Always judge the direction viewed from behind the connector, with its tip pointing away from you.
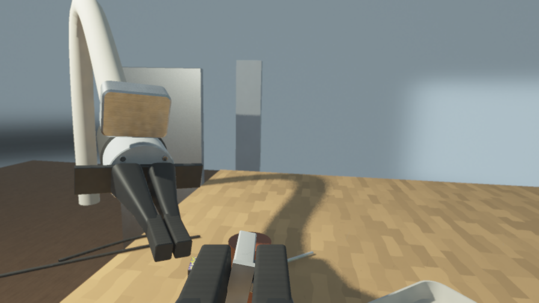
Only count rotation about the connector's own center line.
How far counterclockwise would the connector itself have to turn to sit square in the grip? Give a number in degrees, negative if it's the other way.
12

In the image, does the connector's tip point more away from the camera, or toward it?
away

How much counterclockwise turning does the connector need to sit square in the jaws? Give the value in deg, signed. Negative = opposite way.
12
